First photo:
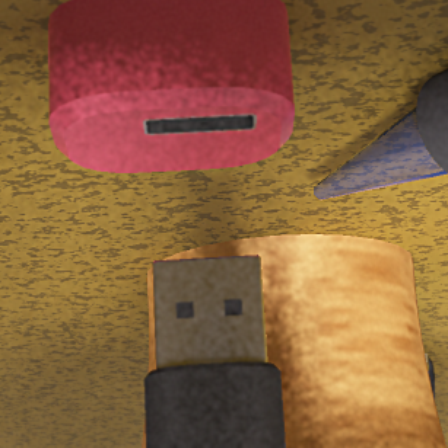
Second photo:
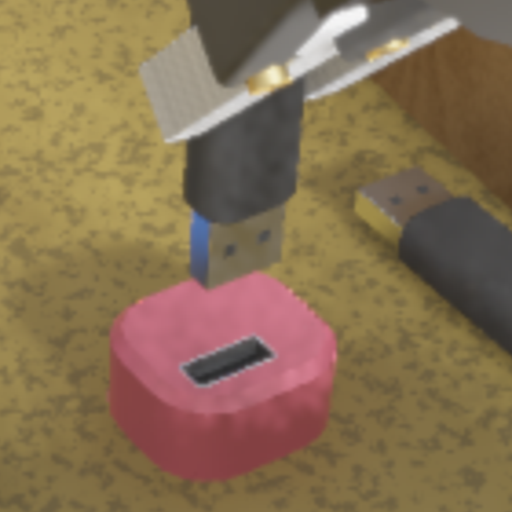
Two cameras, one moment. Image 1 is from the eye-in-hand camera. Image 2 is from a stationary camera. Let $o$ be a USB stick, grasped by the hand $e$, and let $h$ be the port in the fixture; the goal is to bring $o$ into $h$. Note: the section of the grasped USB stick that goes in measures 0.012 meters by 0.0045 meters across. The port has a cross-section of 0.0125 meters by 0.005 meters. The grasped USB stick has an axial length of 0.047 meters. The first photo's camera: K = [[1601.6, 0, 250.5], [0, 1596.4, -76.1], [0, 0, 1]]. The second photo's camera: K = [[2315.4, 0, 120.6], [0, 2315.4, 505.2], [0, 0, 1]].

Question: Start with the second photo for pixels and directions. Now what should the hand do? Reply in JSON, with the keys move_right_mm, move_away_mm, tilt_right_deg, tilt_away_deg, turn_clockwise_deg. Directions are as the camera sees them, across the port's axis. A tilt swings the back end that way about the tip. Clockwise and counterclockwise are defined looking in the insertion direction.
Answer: {"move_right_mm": -0.1, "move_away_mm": 0.1, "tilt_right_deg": 0, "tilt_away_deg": 0, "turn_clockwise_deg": 0}
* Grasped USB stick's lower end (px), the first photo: (206, 262)
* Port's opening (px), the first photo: (200, 124)
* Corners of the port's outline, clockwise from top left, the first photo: (145, 119), (254, 114), (253, 128), (147, 133)
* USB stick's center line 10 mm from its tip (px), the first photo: (211, 352)
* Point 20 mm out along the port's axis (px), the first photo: (208, 295)
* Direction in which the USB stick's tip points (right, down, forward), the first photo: [-0.06, -0.90, 0.44]
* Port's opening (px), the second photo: (228, 361)
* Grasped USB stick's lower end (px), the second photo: (235, 268)
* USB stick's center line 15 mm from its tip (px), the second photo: (240, 176)
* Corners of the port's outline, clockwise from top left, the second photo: (180, 367), (254, 335), (275, 356), (200, 387)
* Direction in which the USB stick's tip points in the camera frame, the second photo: [-0.01, 0.71, 0.70]
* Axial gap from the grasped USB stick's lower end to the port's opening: 16.3 mm
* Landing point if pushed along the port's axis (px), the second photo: (228, 362)
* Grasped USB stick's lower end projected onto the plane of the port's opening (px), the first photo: (200, 123)
